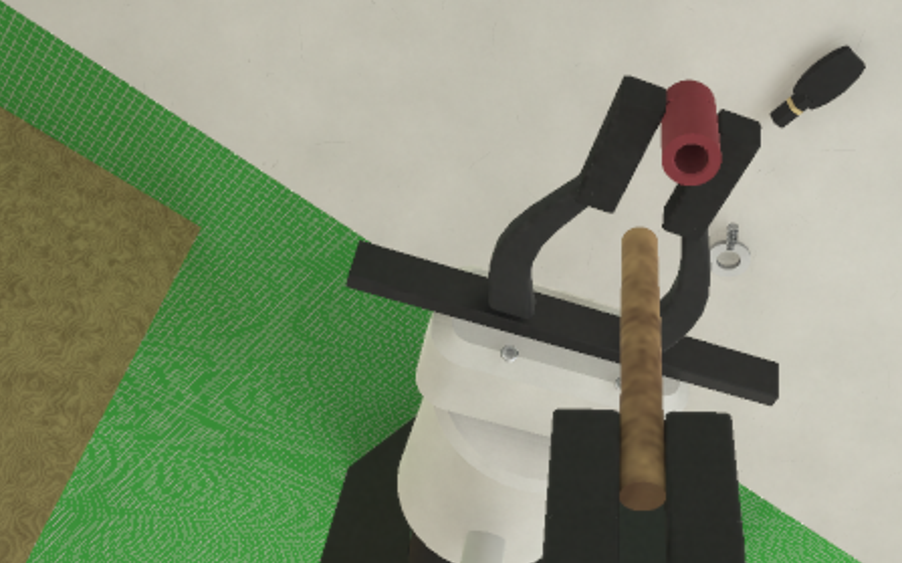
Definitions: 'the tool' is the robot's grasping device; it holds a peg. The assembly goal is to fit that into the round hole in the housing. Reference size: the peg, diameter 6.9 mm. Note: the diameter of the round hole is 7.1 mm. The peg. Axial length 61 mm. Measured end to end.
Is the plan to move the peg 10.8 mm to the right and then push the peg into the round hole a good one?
Yes. It's already straight, so go ahead.
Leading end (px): (639, 241)
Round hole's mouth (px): (691, 160)
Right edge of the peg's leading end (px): (657, 240)
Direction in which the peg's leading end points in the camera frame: [0.00, -0.72, 0.70]
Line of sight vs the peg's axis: 37.1 degrees
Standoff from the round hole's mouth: 28.1 mm
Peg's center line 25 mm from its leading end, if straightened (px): (639, 328)
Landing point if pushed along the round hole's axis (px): (640, 162)
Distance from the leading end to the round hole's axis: 10.8 mm
